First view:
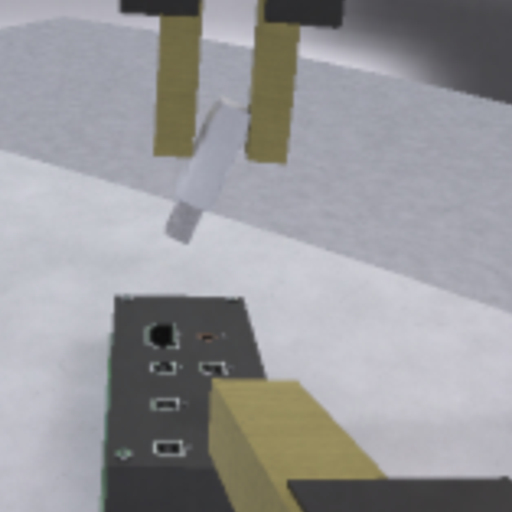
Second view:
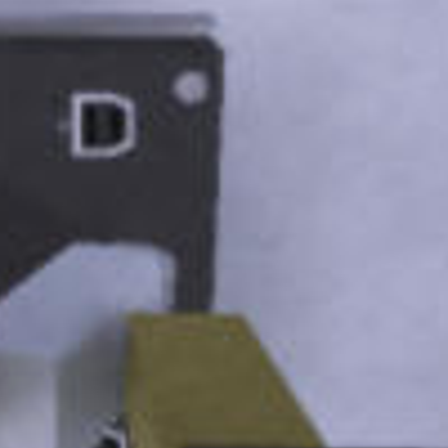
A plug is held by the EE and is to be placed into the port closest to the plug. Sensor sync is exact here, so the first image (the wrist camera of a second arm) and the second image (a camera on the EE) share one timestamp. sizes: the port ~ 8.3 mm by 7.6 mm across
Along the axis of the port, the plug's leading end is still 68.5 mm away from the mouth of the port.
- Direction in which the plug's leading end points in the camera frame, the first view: [-0.36, 0.83, 0.44]
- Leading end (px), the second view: [143, 277]

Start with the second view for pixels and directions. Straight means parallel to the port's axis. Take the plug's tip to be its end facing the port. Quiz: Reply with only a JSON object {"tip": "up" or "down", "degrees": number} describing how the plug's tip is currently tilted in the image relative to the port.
{"tip": "down", "degrees": 2}

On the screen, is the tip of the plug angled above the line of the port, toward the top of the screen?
No
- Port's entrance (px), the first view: [168, 447]

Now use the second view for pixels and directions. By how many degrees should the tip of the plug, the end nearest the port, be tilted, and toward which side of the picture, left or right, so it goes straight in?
22° to the left
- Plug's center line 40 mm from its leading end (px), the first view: [232, 111]
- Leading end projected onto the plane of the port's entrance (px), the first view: [168, 443]
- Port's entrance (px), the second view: [103, 124]
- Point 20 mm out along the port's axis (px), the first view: [170, 390]
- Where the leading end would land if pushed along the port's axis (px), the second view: [102, 141]

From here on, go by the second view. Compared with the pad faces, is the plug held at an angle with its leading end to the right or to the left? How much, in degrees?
Right, 20°
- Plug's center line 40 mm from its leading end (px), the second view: [15, 405]
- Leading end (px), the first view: [175, 236]

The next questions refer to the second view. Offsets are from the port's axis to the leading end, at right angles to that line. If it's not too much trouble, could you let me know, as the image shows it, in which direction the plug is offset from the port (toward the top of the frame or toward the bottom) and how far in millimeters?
Toward the bottom of the frame, 2.7 mm

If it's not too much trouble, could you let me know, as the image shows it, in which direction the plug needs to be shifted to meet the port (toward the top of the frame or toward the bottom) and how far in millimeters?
Toward the top of the frame, 2.7 mm
